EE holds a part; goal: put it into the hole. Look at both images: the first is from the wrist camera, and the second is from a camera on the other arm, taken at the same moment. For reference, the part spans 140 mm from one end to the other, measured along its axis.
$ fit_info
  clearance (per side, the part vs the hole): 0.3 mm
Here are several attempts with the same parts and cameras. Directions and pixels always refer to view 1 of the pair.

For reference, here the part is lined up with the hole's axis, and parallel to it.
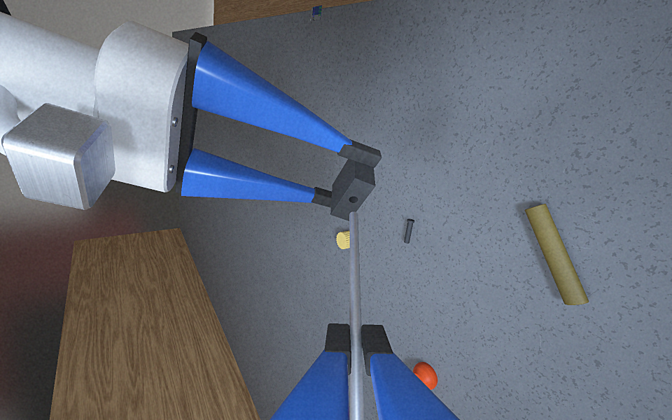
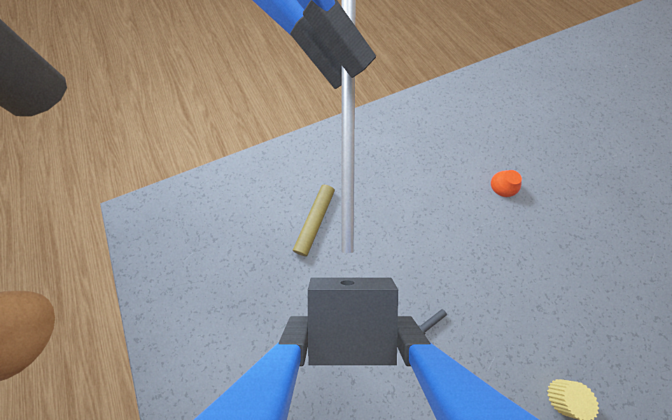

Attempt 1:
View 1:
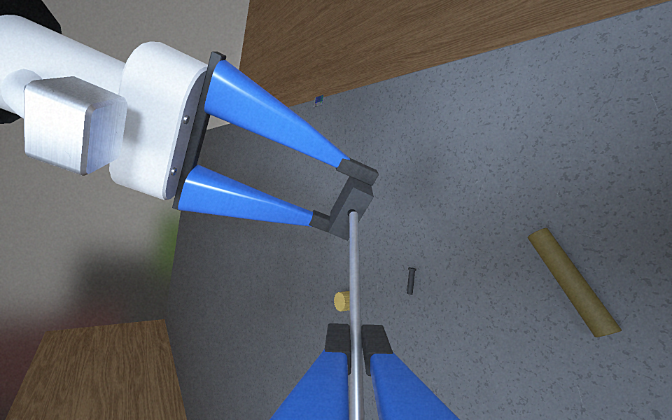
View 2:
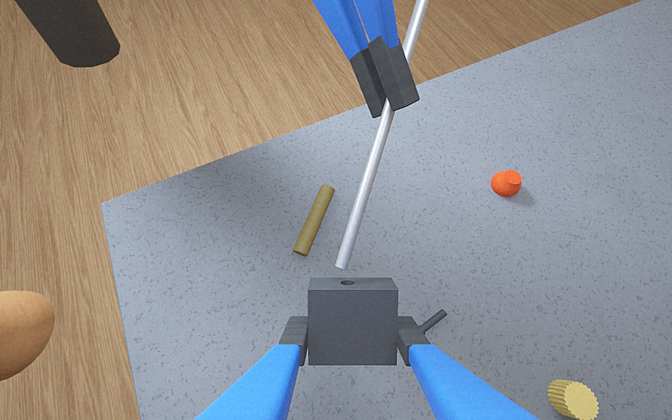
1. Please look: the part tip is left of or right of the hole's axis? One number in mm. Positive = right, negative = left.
1.1

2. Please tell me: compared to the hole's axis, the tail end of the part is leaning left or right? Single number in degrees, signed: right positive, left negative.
-1

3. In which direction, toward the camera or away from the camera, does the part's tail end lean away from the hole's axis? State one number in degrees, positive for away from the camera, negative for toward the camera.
19

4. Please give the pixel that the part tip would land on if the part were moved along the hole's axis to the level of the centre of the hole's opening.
[353, 209]

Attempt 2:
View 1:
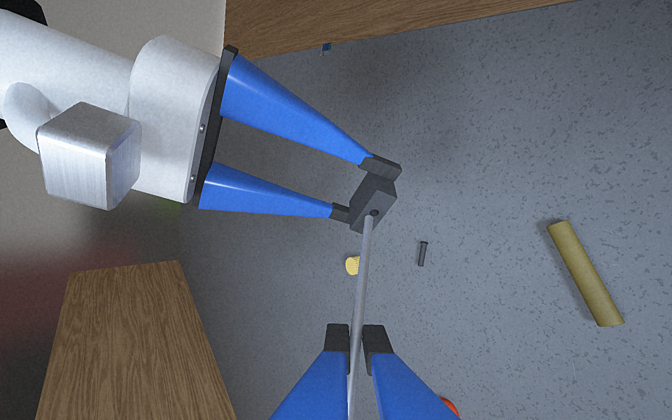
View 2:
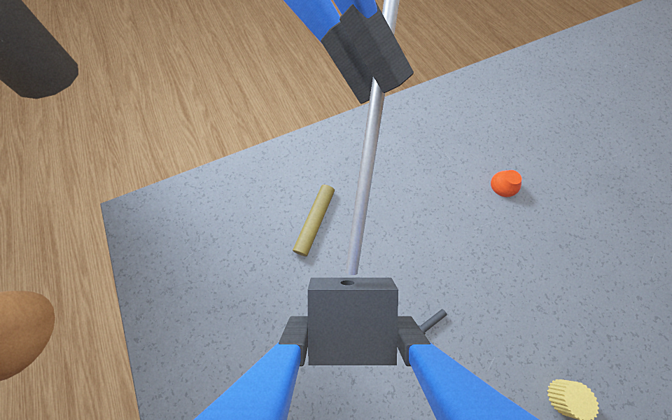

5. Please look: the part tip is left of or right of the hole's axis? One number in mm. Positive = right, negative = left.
-3.7

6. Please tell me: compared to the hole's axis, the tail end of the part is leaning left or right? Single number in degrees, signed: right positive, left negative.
-8

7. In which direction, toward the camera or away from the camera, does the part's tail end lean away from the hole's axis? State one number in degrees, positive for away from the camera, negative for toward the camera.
4

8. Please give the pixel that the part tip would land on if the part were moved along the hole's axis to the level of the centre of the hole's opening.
[368, 212]

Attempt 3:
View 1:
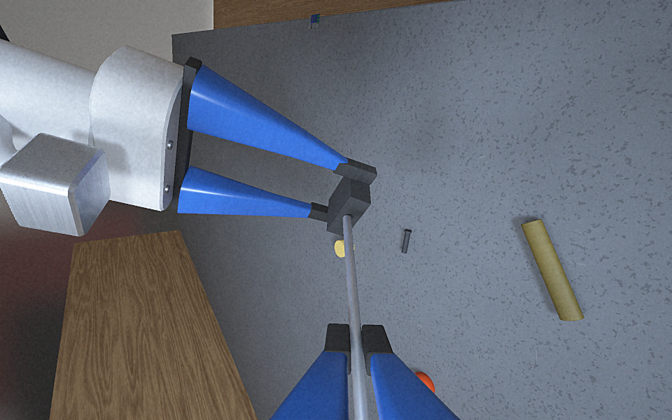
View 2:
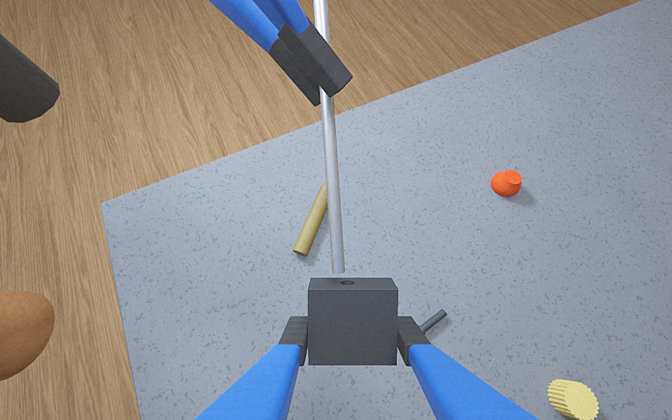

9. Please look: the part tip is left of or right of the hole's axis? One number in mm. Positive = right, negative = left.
-1.6

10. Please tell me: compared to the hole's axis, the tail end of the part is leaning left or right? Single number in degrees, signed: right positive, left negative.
3

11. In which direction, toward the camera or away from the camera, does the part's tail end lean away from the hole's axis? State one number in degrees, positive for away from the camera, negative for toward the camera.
-3

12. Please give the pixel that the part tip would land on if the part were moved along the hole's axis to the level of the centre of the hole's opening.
[346, 211]

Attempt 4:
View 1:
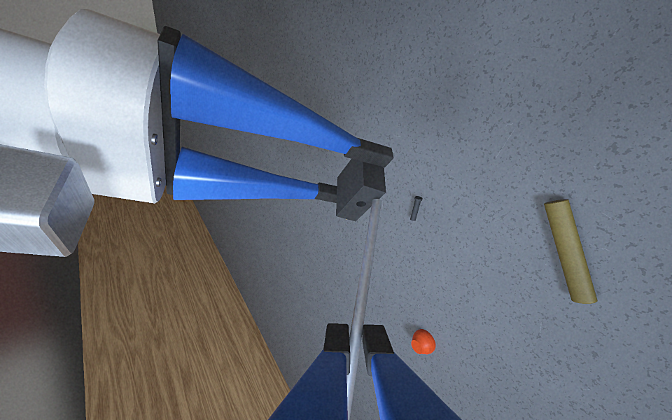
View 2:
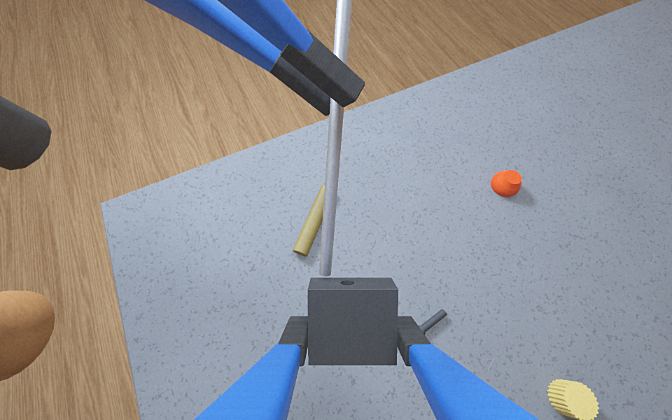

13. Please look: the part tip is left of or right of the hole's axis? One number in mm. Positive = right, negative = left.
9.7

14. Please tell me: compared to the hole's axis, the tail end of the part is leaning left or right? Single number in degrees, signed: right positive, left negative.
-10

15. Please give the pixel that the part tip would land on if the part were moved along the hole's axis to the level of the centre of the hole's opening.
[376, 197]

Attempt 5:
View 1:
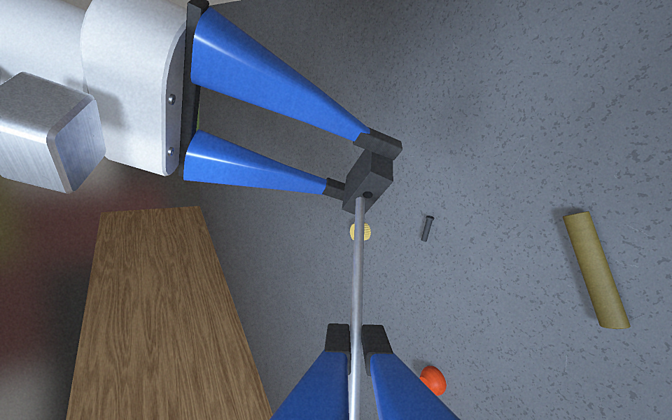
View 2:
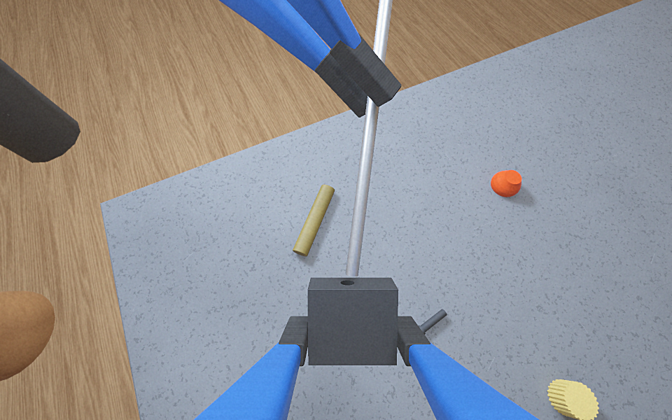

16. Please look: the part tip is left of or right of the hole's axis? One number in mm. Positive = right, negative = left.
-4.3

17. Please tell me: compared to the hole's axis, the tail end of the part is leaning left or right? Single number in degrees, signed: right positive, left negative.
2

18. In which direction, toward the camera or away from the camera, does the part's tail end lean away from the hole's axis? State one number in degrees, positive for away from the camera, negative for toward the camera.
9

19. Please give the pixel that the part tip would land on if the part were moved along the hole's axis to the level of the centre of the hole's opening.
[360, 194]
